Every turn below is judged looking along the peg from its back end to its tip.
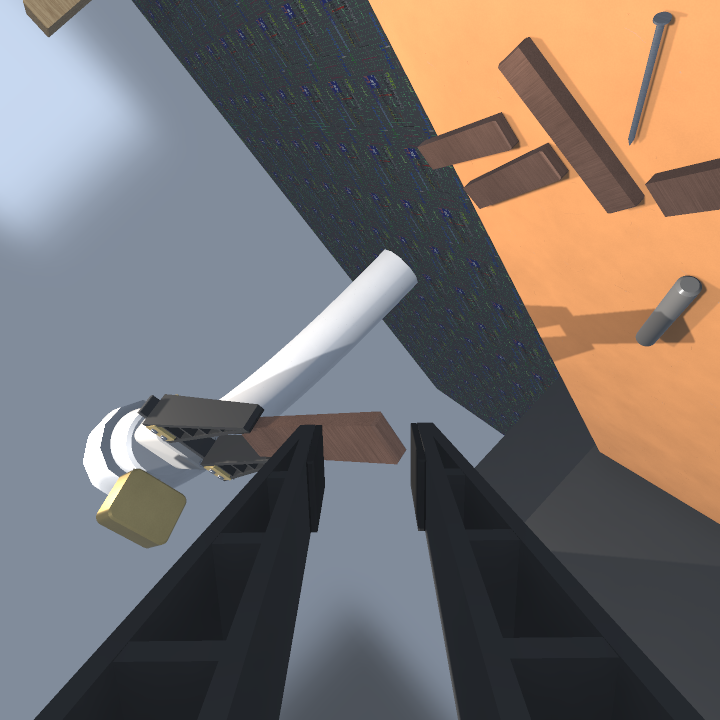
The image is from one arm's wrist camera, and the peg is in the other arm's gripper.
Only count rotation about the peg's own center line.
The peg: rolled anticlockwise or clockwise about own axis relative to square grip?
anticlockwise
